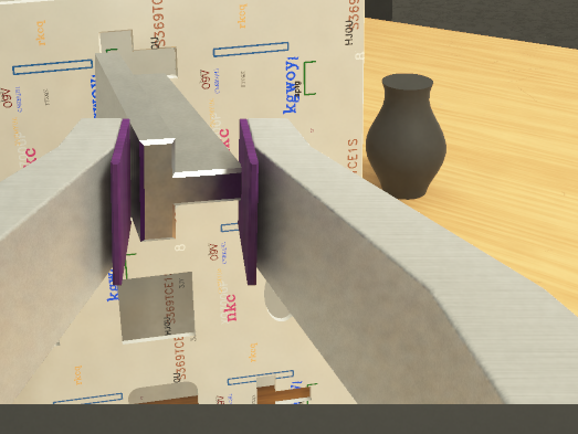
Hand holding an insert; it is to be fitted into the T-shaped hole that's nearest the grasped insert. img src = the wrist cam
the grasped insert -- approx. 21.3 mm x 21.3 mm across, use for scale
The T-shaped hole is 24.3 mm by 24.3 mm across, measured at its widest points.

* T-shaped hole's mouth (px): (139, 65)
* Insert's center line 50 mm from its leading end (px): (159, 133)
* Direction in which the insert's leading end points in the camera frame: [-0.21, -0.19, 0.96]
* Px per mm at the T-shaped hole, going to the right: 3.0
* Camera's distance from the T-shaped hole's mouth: 26.8 cm
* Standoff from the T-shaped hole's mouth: 22 mm
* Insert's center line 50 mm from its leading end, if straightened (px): (143, 152)
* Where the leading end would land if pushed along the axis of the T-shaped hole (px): (125, 63)
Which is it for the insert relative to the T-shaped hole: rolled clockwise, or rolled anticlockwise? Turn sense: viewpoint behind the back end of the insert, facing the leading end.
Clockwise
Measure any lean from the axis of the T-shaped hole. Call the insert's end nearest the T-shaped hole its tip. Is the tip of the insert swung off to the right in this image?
No.
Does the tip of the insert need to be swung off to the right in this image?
Yes.
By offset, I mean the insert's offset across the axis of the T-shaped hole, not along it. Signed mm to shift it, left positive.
-4 mm
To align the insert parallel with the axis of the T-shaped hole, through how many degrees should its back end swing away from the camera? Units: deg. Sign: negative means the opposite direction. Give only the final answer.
4
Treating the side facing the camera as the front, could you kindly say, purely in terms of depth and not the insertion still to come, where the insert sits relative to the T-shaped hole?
In front of it
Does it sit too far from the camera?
No.
